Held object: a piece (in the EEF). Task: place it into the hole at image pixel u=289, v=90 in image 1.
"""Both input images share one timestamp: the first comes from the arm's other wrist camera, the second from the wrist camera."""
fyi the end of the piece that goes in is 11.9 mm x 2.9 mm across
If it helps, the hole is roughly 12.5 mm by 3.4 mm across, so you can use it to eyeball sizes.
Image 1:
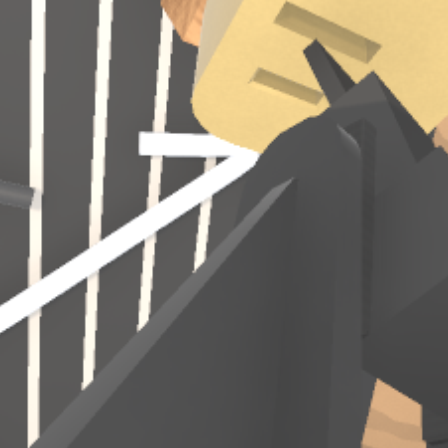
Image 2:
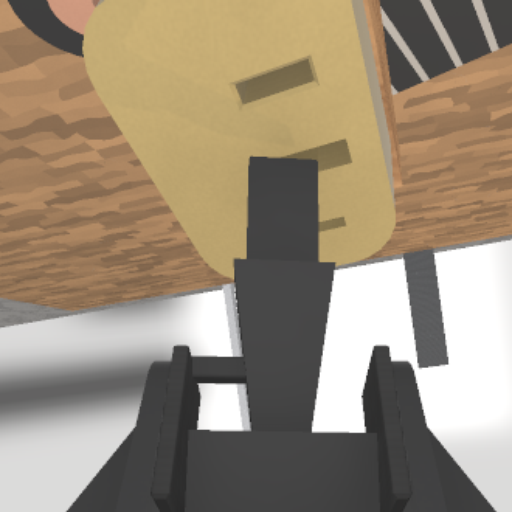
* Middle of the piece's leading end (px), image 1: [331, 68]
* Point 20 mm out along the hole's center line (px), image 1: [286, 181]
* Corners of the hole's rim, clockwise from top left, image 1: [260, 70], [325, 96], [316, 108], [252, 83]
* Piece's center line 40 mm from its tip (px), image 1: [414, 219]
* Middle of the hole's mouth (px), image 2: [273, 84]
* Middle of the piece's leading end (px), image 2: [283, 162]
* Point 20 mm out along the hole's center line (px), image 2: [261, 159]
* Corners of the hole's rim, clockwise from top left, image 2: [234, 86], [307, 60], [314, 83], [242, 106]
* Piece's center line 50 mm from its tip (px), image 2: [280, 452]
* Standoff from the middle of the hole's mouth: 3.5 mm
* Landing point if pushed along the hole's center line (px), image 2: [284, 151]
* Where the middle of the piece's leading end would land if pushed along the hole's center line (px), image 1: [331, 53]
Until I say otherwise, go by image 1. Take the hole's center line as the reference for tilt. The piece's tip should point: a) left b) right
b
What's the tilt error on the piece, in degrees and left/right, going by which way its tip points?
13° left
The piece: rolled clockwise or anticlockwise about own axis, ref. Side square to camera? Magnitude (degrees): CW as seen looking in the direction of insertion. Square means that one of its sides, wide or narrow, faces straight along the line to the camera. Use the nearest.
Anticlockwise, 12 degrees
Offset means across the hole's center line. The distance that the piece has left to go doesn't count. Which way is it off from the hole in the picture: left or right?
Right
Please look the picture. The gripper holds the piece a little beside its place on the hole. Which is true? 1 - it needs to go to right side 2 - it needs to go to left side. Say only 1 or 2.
2
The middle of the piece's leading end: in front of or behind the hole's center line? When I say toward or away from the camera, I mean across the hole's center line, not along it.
In front
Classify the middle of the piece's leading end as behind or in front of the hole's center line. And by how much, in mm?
In front, 9.0 mm
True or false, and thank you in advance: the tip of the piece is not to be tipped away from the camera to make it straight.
True
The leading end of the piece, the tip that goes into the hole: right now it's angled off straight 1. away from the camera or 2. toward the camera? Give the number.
1
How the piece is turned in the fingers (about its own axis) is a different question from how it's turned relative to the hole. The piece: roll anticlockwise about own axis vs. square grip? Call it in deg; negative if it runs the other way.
-4
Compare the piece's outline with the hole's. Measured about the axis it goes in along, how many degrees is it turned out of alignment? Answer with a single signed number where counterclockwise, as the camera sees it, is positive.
-25 degrees
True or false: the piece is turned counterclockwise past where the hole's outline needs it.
False
